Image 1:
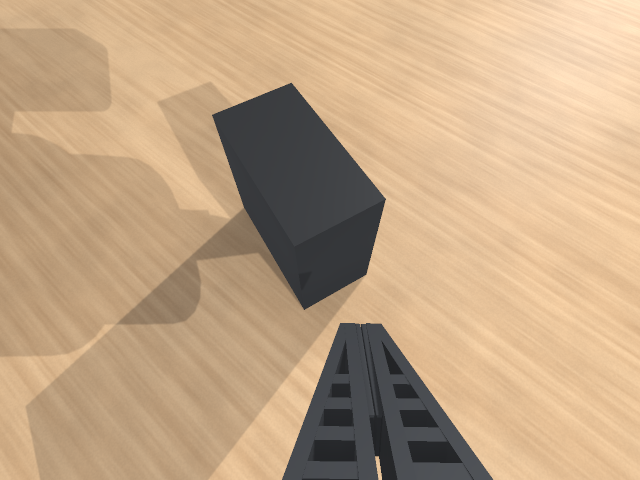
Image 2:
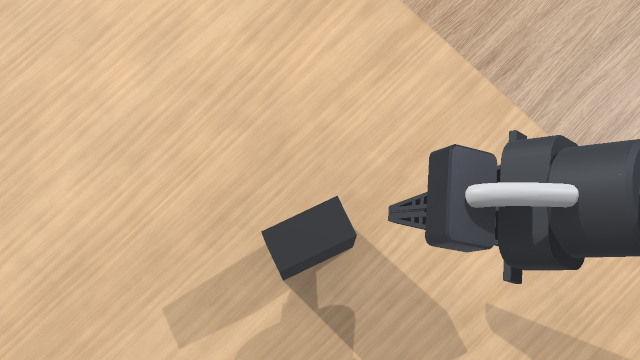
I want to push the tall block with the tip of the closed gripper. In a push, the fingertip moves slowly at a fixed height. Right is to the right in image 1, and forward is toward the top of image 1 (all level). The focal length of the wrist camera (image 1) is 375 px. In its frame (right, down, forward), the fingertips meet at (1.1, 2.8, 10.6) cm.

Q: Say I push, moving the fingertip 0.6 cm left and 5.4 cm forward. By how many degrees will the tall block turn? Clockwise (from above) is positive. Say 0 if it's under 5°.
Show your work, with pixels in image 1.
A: The push goes from (359, 339) to (335, 184).
In image 1, it goes mostly up.
The center of mass is at (298, 204). Projected to the push's height, it's at (294, 167).
The push's line passes right of the center of mass.
Pushing up, right of the center of mass, turns it counterclockwise.
Answer: -13
